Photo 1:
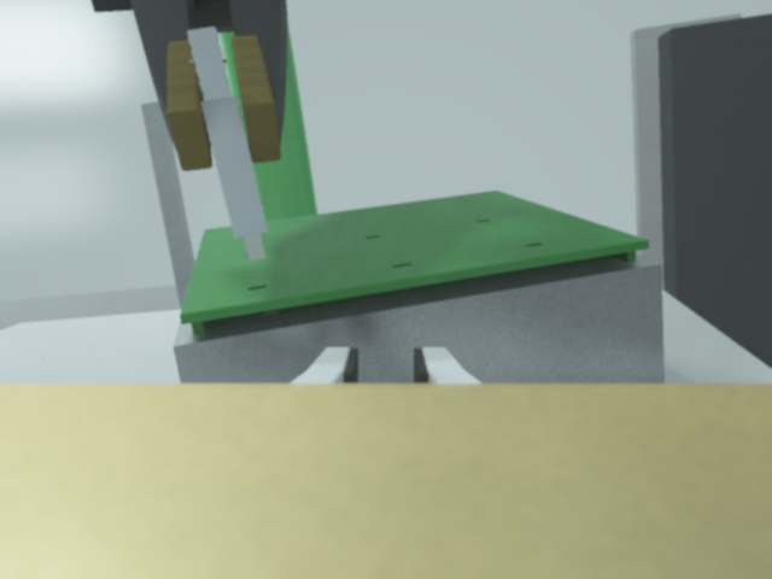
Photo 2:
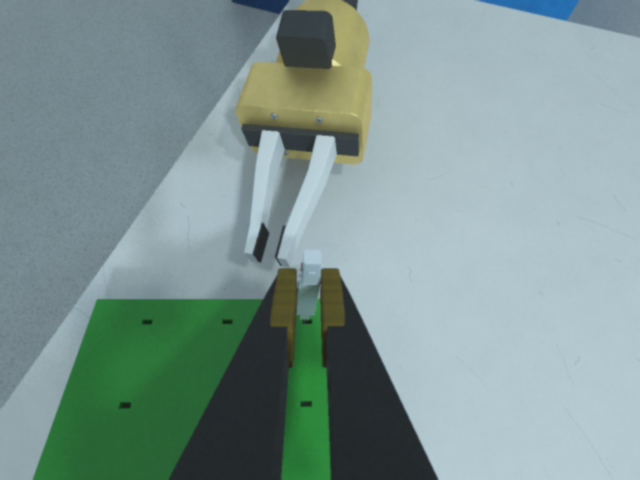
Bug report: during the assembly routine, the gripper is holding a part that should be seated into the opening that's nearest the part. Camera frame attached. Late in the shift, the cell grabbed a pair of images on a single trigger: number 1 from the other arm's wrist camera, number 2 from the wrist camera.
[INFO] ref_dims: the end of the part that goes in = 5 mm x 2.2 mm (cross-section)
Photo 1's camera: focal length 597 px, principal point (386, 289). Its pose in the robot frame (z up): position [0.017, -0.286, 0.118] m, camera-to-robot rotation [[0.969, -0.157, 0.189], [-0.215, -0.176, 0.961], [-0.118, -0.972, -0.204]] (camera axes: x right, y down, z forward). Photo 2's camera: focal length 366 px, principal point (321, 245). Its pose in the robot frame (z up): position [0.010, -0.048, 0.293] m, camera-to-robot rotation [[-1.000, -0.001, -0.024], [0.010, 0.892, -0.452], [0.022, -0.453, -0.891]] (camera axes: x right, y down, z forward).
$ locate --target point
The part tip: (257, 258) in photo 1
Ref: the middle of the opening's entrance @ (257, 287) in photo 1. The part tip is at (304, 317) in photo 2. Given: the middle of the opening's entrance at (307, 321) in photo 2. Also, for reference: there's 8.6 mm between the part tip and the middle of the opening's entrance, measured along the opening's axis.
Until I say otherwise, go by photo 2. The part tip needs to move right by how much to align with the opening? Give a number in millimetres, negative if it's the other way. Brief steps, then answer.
Leading end at (304, 317), opening at (307, 321)
Gap along the axis ≈ 8.6 mm
Pushed straight in, it lands at (304, 323)
Its miss has a component of 2.5 px left
Scale that way ≈ 1.75 px/mm
Offset = 2.5 / 1.75 = 1.4 mm
So: 1.4
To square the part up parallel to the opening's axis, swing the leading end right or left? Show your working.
Leading end at (304, 317)
50 mm back along its center line: (310, 273)
If it were straight, that would be at (302, 273)
The difference has a component of 8.1 px right
At about 2.29 px/mm, that's 8.1 / 2.29 = 3.5 mm
Its tail end leans asin(3.5 / 50) = 4° that way, so its leading end points left
So: Right
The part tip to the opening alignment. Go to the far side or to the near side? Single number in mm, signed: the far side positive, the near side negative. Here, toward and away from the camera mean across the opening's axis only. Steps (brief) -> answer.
Photo 2: leading end at (304, 317), opening at (307, 321)
Photo 1: leading end at (257, 258), opening at (257, 287)
Let g be the gap along the axis, d the offset away from photo 2's camera, and s the offset to the right in photo 2
s ≈ -1.4 mm
In photo 2 it looks 2.0 mm out along the axis: 0.37 g + 0.93 d + 0.01 s = 2.0
In photo 1 it looks 8.6 mm out along the axis: 0.96 g - 0.28 d - 0.01 s = 8.6
Solving: g = 8.6 mm, d = -1.2 mm
So: 1.2
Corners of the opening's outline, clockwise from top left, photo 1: (248, 287), (266, 284), (267, 287), (248, 290)
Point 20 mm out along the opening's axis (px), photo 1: (246, 222)
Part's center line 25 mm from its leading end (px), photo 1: (237, 176)
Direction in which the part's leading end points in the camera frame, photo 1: [0.16, 0.93, 0.32]
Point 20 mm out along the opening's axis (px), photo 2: (306, 306)
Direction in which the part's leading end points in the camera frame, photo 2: [-0.09, 0.55, 0.83]
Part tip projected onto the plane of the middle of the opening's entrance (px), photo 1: (261, 285)
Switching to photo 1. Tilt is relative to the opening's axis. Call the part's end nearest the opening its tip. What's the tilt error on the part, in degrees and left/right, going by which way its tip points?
4° right
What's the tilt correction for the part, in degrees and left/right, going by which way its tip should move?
4° left
